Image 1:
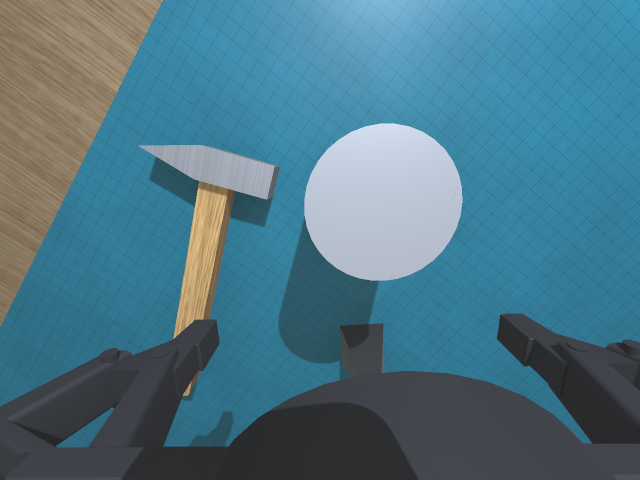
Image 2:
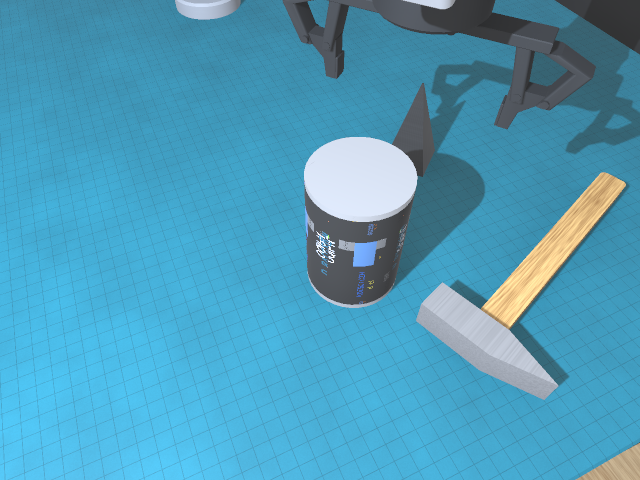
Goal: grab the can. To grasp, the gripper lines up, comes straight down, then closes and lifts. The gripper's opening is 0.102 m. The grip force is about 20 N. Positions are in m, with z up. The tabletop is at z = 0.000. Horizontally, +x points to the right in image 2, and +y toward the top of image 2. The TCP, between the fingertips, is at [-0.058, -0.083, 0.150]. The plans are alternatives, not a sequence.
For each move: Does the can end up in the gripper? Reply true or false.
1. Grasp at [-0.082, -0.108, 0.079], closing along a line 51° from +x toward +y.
true
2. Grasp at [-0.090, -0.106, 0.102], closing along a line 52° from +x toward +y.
true
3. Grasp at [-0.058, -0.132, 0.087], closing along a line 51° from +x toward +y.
false
